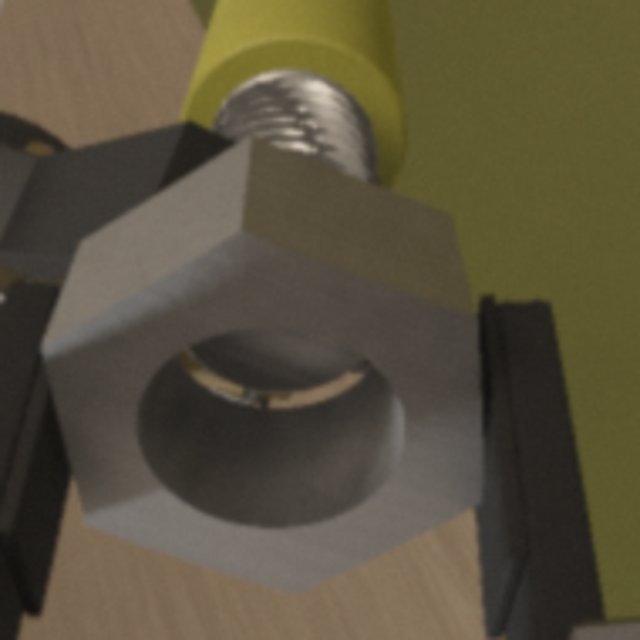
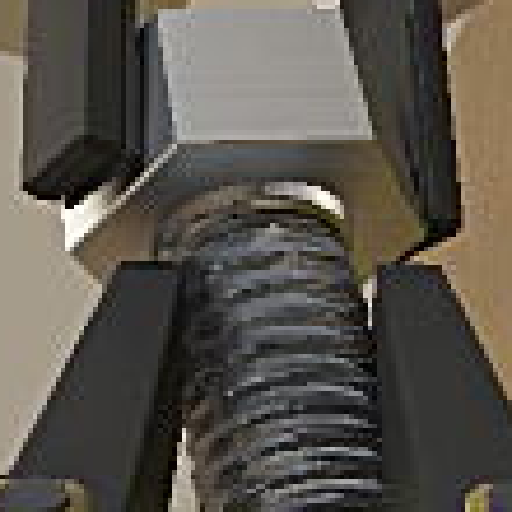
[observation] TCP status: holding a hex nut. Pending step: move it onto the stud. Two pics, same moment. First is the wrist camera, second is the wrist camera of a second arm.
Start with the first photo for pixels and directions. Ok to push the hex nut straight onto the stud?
Yes. It's lined up and straight, so guide it straight on.
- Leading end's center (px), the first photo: [276, 318]
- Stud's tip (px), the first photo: [276, 314]
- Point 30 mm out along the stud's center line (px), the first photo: [254, 547]
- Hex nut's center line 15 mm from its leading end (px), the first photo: [270, 419]
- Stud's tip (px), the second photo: [253, 249]
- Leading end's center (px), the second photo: [252, 244]
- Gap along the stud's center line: 0.0006 m
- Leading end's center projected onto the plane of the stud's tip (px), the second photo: [253, 249]
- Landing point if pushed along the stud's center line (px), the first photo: [276, 314]
